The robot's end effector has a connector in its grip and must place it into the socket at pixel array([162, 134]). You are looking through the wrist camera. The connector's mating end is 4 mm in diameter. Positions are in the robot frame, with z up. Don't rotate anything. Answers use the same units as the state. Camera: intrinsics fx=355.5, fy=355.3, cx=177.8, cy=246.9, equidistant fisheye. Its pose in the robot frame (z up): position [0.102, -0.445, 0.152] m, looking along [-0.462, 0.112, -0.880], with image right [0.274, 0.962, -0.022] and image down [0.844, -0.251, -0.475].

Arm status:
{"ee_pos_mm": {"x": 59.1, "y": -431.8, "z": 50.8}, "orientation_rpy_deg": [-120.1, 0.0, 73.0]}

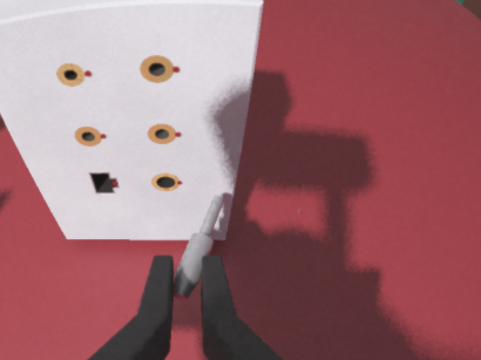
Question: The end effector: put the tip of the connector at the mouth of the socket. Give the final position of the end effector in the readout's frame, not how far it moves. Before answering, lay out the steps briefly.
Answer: Now at {"x": 59.1, "y": -431.8, "z": 50.8}
Move by {"x": -13.6, "y": -15.9, "z": 22.4}
x: 59.1 - 13.6 = 45.5
y: -431.8 - 15.9 = -447.7
z: 50.8 + 22.4 = 73.2
Answer: {"x": 45.5, "y": -447.7, "z": 73.2}
